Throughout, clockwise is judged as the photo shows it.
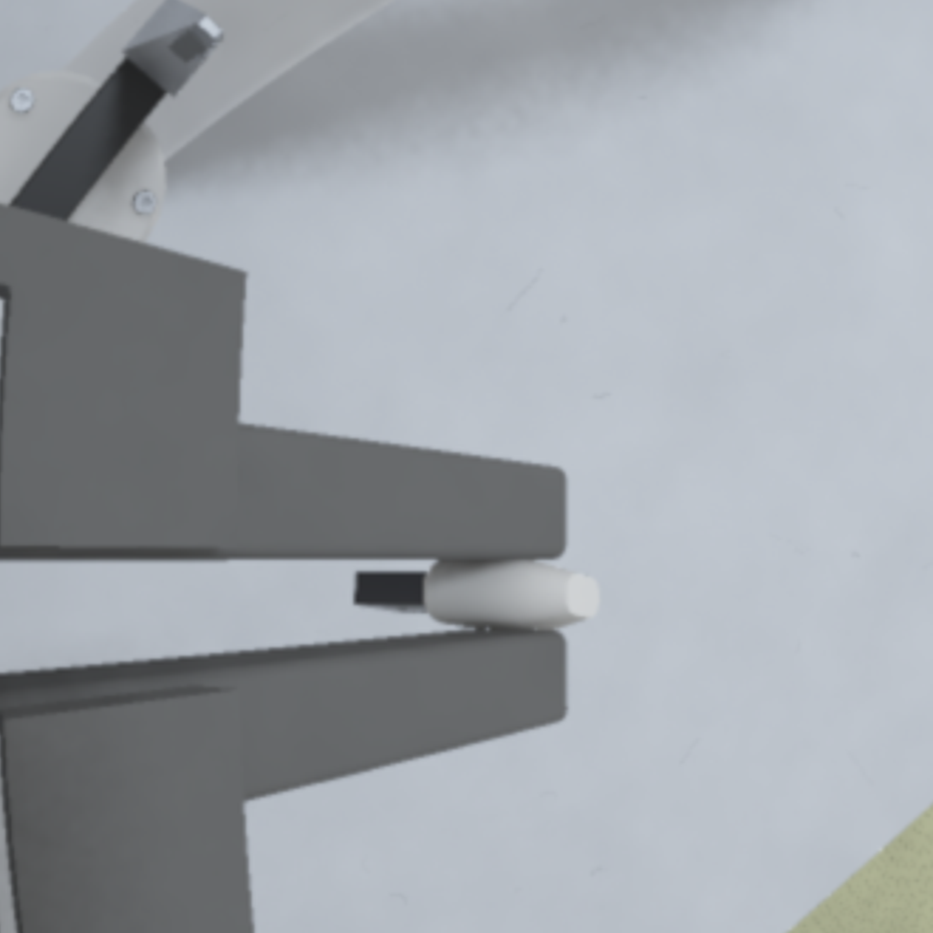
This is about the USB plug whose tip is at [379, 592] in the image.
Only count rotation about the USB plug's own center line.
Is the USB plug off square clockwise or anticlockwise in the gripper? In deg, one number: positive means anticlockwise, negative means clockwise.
-8
